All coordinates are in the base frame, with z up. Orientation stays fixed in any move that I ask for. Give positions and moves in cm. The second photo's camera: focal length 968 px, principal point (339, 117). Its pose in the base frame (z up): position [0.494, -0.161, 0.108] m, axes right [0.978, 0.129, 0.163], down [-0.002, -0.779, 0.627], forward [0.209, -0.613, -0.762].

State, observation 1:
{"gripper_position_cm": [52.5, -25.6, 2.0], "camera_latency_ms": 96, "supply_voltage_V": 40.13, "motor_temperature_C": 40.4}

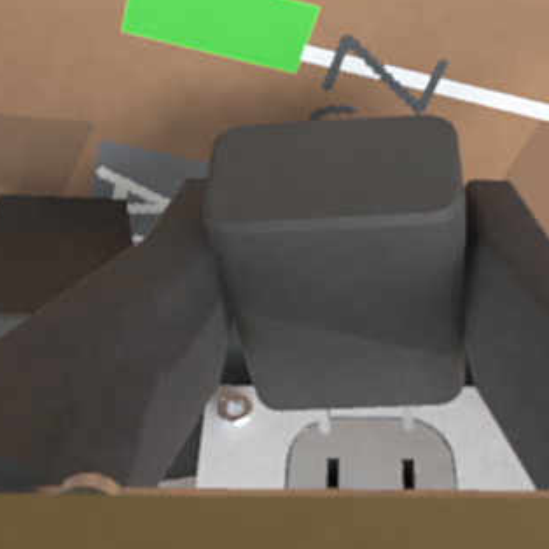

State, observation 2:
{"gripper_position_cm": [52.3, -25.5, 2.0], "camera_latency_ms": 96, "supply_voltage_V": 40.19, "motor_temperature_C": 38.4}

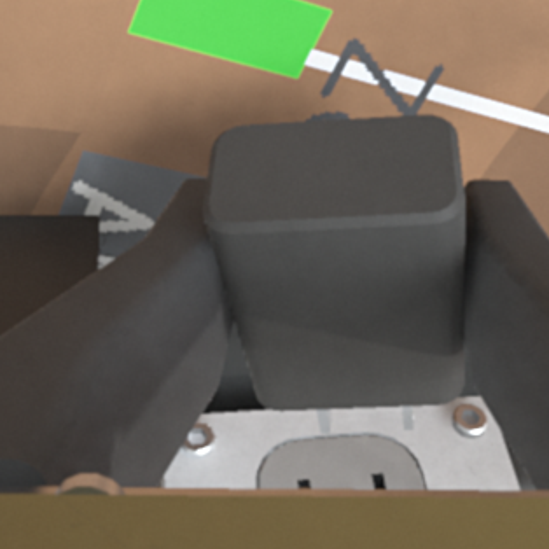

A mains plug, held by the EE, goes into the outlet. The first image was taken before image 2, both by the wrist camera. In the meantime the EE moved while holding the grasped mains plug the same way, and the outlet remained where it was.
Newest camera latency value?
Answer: 96 ms
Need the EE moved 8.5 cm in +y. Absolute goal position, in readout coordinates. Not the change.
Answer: [52.3, -17.0, 2.0]
